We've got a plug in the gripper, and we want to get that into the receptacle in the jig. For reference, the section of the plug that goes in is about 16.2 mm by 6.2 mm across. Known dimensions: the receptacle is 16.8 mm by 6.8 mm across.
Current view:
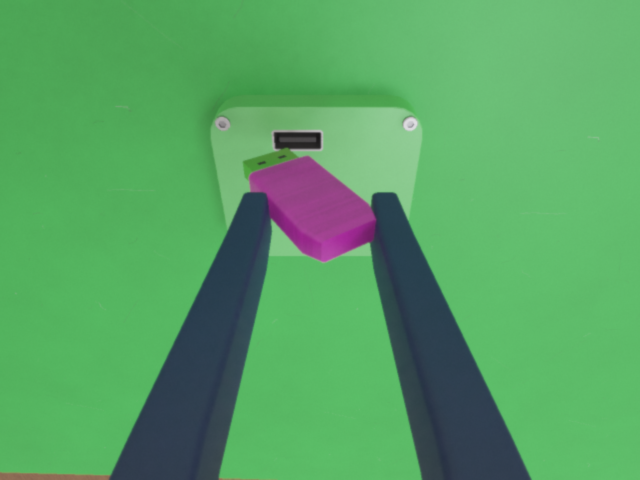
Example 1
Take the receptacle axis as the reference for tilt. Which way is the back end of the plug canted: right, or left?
It's canted right.
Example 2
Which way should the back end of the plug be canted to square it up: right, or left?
It should be canted left.
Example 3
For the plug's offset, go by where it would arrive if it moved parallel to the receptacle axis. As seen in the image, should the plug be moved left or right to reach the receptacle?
Right
